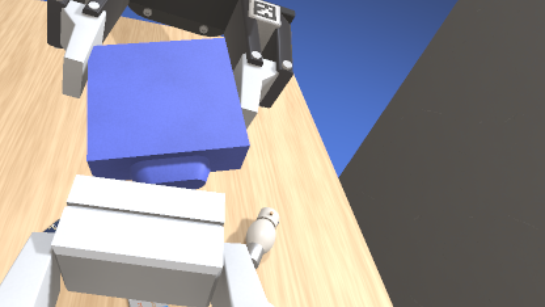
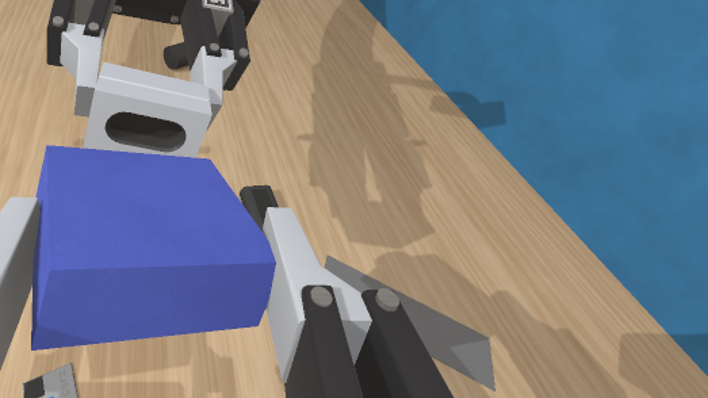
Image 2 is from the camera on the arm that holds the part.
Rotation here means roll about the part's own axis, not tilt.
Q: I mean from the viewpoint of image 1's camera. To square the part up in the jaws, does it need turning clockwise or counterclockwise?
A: clockwise
